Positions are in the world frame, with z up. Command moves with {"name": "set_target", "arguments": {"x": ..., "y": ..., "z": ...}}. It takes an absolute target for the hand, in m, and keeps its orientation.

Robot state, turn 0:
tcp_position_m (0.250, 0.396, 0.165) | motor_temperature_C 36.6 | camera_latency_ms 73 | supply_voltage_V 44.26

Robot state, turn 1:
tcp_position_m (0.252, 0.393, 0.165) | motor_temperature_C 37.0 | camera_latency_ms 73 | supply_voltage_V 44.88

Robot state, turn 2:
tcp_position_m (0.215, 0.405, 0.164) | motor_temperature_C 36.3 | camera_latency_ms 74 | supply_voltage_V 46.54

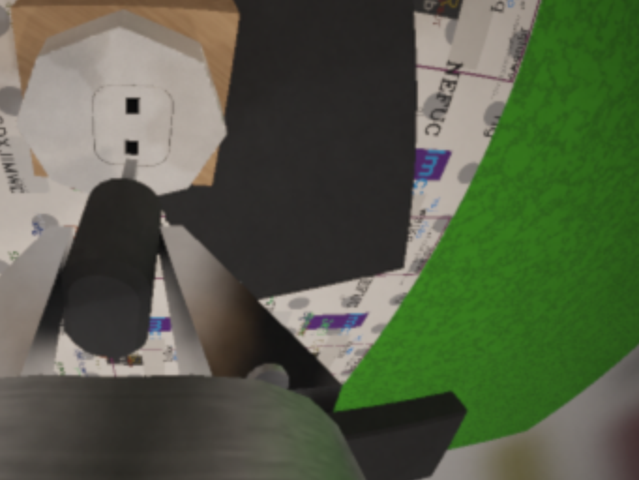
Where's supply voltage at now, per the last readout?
46.54 V

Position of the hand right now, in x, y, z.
(0.215, 0.405, 0.164)

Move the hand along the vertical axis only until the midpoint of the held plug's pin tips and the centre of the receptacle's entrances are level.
{"name": "set_target", "arguments": {"x": 0.215, "y": 0.405, "z": 0.117}}
